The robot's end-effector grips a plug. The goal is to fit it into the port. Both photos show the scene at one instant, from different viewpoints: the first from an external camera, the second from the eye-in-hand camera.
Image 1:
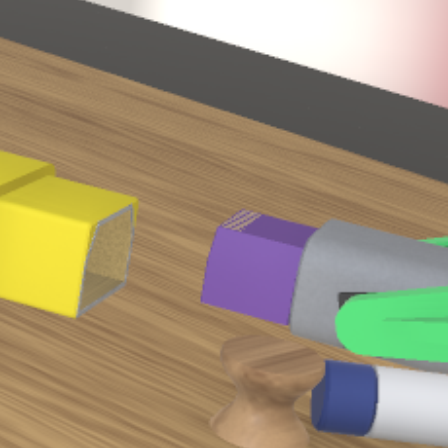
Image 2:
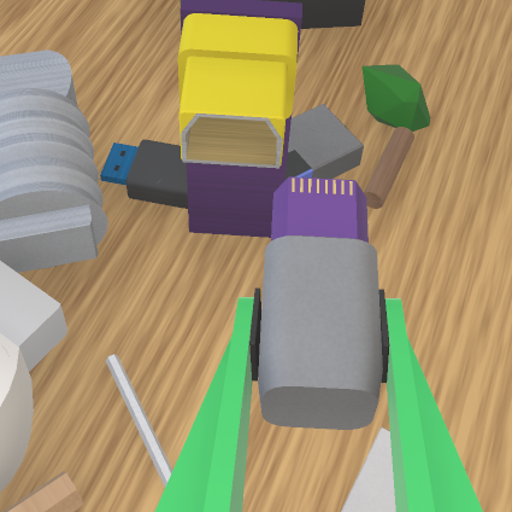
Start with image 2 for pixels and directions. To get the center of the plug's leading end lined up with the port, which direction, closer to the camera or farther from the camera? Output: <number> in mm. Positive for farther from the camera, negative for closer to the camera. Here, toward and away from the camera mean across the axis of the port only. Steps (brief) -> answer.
Image 2: tip at x=319, y=198, port at x=231, y=141
Image 1: tip at x=223, y=252, port at x=108, y=256
Let g be the gap along the axis, d the offset away from image 2's camera, and s the offset to the right in image 2
s ≈ 18.8 mm
In image 2 it looks 9.8 mm out along the axis: 0.74 g + 0.67 d - 0.05 s = 9.8
In image 1 it looks -5.9 mm across the axis (down is positive): 0.94 d - 0.34 s = -5.9
Solving: g = 14.0 mm, d = 0.5 mm
=> -0.5
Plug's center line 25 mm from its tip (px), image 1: x=361, y=288
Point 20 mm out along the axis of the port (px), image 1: x=222, y=287
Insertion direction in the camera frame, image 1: [-0.94, -0.22, 0.27]
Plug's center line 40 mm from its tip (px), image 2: x=319, y=378
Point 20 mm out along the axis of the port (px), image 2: x=224, y=215
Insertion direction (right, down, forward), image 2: [0.04, -0.79, 0.62]
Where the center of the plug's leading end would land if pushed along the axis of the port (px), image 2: x=319, y=147
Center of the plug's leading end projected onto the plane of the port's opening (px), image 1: x=149, y=232
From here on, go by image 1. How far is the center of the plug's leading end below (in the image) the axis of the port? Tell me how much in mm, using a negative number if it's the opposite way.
-5.7
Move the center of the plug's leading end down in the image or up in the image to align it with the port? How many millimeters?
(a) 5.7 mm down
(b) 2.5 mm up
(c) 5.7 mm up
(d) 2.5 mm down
a
